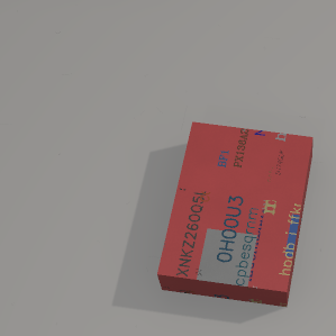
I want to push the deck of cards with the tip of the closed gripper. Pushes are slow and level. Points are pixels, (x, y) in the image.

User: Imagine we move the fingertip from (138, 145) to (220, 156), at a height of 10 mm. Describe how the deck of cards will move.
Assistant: It slides, and turns clockwise by about 15° (seen from above).
